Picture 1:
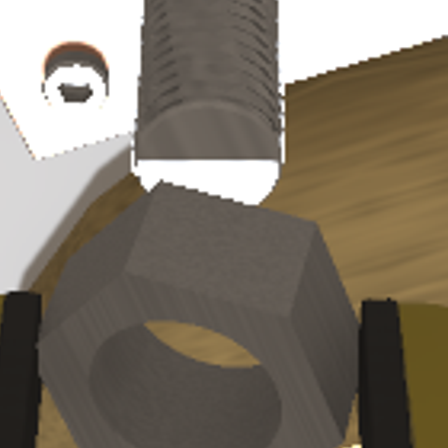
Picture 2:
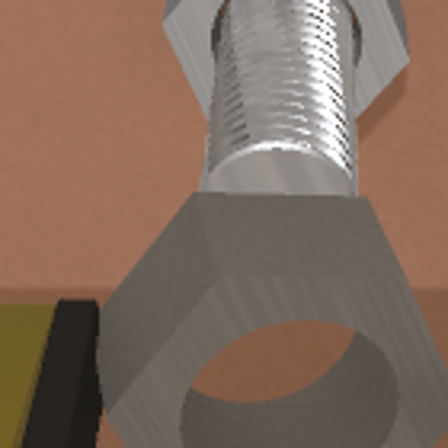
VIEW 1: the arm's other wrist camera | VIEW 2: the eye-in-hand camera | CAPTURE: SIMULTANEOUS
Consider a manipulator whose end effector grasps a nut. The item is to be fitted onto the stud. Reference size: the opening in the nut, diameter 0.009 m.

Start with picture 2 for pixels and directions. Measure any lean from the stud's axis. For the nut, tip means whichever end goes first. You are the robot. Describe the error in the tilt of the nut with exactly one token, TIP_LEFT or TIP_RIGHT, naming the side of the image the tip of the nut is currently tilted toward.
TIP_LEFT
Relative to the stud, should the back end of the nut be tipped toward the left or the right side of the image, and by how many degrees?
Toward the left side, 13 degrees
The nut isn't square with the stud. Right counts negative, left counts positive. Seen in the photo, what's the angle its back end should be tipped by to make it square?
13°
